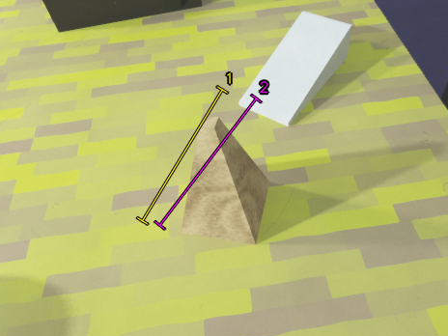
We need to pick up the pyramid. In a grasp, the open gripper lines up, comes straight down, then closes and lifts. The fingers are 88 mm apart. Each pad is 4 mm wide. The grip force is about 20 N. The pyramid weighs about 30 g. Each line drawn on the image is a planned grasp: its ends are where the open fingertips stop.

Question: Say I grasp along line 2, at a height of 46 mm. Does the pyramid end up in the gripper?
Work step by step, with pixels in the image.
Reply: Open fingertips: (159, 225) and (256, 98)
Way in: clear.
The fingers overlap it by 22 mm from their tips.
Width at the pads: 19 mm
Once gripped, the pads press on it about 20° from head-on.
Weight: about 30 g
Center of mass: (222, 185), 1 mm horizontally from the middle of where it's gripped
The pads can hold that.
Answer: Yes
